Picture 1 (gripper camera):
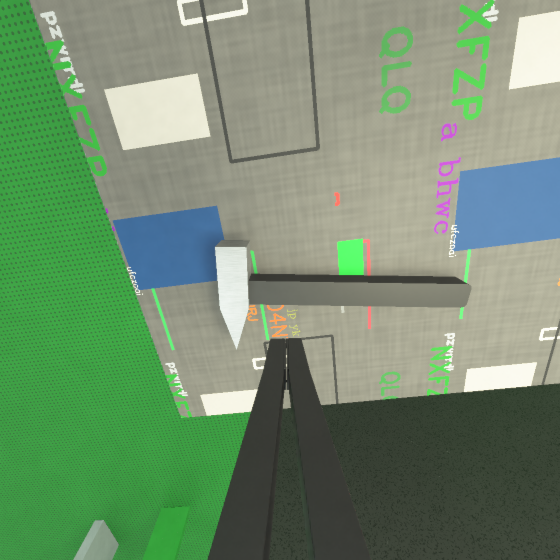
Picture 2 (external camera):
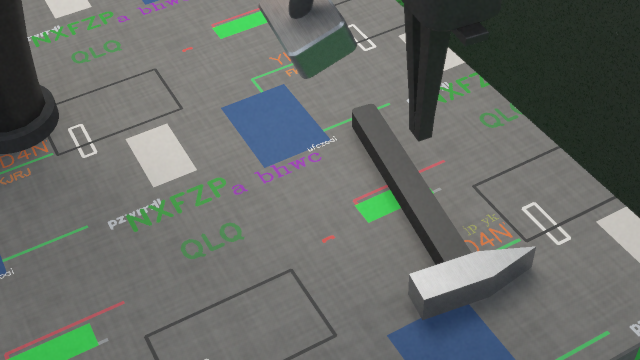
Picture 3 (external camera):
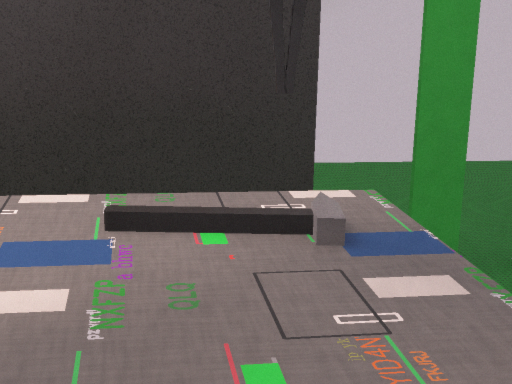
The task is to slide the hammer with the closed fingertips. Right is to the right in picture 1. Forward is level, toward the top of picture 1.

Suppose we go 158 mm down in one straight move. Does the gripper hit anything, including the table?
Yes.
